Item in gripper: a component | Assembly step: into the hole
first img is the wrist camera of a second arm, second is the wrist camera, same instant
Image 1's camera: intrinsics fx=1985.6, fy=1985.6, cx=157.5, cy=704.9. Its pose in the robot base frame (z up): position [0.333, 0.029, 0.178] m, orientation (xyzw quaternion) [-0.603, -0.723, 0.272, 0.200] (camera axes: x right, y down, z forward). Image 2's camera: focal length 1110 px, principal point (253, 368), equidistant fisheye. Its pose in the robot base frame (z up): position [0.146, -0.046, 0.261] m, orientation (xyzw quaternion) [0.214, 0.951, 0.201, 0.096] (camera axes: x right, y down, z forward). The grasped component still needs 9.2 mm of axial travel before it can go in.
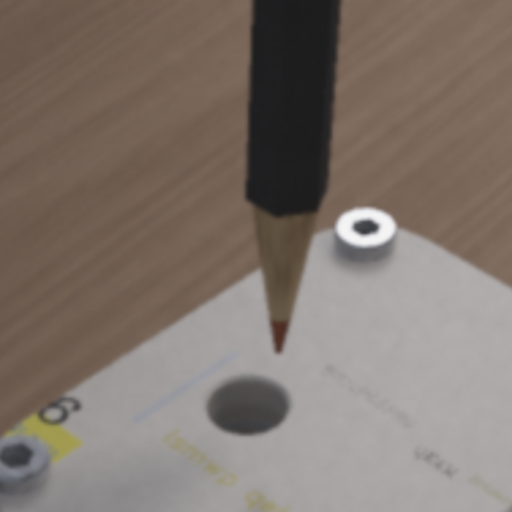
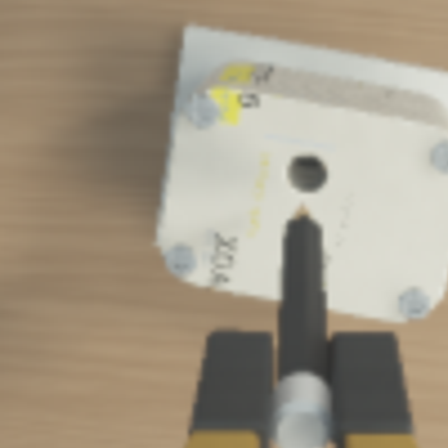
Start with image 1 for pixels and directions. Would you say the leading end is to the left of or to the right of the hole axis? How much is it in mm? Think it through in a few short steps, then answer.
Leading end at (278, 351), hole at (247, 404)
Gap along the axis ≈ 9.2 mm
Pushed straight in, it lands at (277, 421)
Its miss has a component of 30.4 px to the right
Scale that way ≈ 9.85 px/mm
Offset = 30.4 / 9.85 = 3.1 mm
So: right, 3.1 mm
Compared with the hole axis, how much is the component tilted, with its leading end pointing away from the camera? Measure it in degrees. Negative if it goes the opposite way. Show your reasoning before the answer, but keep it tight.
Leading end at (278, 351)
30 mm back along its center line: (293, 74)
If it were straight, that would be at (281, 82)
The difference has a component of 8.5 px further from the camera
At about 6.65 px/mm, that's 8.5 / 6.65 = 1.3 mm
Its back end leans asin(1.3 / 30) = 2° that way, so its leading end points nearer to the camera
So: -2
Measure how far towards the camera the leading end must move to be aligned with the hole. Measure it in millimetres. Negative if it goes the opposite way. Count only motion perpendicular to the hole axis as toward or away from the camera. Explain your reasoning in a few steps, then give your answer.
Image 1: leading end at (278, 351), hole at (247, 404)
Image 2: leading end at (302, 205), hole at (306, 174)
Let g be the gap along the axis, d the offset away from image 1's camera, and s the offset to the right in image 1
s ≈ 3.1 mm
In image 1 it looks 5.1 mm out along the axis: 0.74 g + 0.67 d - 0.01 s = 5.1
In image 2 it looks 6.3 mm out along the axis: 0.27 g - 0.69 d + 0.67 s = 6.3
Solving: g = 9.2 mm, d = -2.5 mm
So: -2.5
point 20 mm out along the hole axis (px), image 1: (246, 245)
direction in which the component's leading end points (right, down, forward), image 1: [0.00, 0.67, 0.75]
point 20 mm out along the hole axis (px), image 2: (301, 201)
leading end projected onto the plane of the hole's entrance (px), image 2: (304, 192)
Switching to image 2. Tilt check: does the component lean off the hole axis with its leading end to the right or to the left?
left
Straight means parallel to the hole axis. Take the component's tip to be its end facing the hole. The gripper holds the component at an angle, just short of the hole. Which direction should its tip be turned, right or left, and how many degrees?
Right, 3 degrees
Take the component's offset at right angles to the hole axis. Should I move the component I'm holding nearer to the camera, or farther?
I should move it nearer.
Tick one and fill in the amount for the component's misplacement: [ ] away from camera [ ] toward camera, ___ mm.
Away from camera, 4.0 mm
